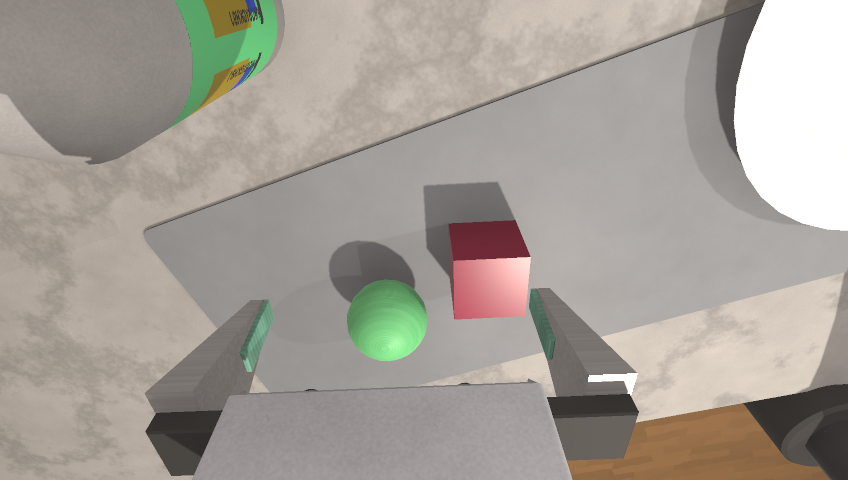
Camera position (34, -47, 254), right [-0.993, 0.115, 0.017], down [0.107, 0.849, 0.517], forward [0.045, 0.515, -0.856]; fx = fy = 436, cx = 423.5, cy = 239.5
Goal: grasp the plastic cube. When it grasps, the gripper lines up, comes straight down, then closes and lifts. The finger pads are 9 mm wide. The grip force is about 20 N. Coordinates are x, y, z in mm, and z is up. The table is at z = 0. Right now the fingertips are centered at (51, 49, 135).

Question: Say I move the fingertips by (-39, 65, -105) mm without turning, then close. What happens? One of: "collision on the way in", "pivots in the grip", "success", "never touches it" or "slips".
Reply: success

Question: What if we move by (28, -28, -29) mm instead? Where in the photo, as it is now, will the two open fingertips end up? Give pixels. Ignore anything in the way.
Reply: (199, 206) and (438, 196)

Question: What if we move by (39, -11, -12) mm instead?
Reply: (166, 274) and (413, 264)

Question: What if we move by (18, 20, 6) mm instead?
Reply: (236, 366) and (483, 356)

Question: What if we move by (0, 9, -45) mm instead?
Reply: (306, 258) and (506, 249)

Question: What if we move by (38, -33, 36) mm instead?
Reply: (38, 313) and (405, 298)

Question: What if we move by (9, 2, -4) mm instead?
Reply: (252, 306) and (502, 296)

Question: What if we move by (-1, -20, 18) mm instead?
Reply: (237, 293) and (547, 280)

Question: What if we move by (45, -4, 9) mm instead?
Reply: (129, 330) and (400, 319)
